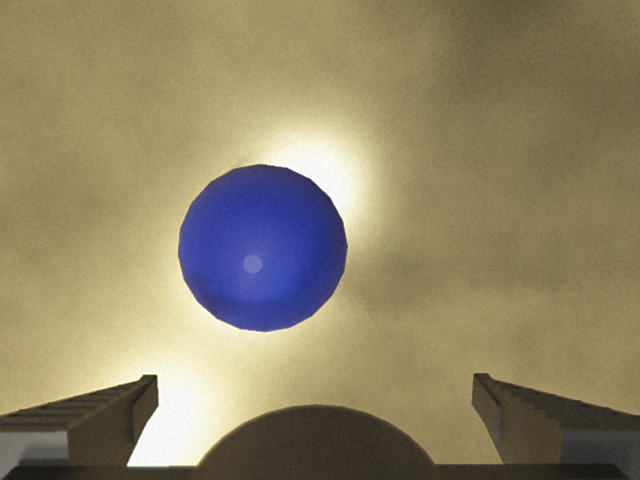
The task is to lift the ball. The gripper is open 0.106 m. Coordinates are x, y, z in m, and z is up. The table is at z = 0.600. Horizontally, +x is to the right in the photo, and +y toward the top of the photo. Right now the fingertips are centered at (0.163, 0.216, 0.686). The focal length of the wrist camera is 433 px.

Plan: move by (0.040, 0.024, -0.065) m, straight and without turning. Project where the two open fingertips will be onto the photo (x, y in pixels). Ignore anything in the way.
(288, 277) and (509, 277)

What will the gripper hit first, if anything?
The ball

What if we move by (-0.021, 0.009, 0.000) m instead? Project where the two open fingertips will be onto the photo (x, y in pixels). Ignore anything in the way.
(94, 366) and (410, 365)

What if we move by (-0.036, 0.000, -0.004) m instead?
(60, 384) and (365, 383)

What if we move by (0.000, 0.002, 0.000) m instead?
(159, 385) and (472, 384)

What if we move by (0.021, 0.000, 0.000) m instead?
(220, 389) and (531, 388)
